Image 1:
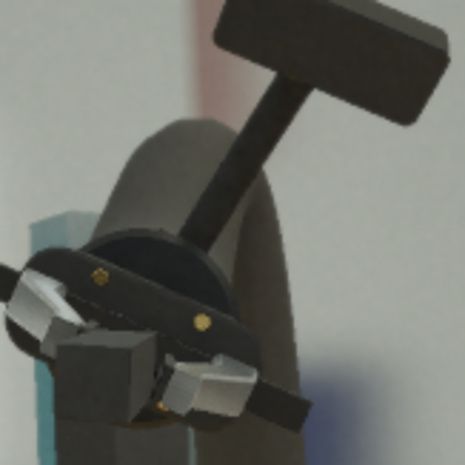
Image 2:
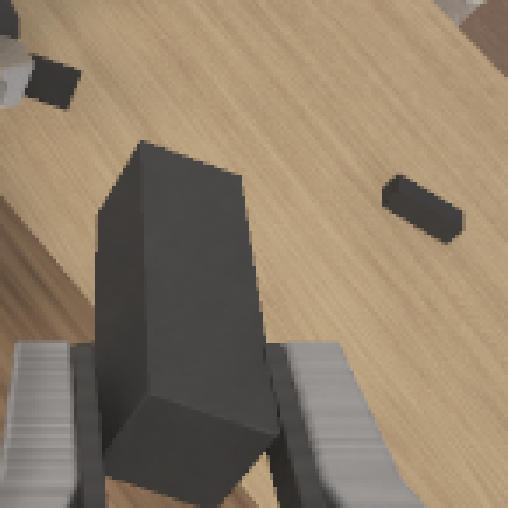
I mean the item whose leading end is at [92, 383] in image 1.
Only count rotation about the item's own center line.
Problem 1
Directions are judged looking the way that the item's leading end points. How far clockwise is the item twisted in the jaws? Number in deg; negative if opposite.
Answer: +21

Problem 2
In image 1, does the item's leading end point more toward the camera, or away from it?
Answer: toward

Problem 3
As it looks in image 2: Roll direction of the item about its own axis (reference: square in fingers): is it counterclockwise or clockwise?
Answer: clockwise

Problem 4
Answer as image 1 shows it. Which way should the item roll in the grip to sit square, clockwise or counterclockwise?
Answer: clockwise
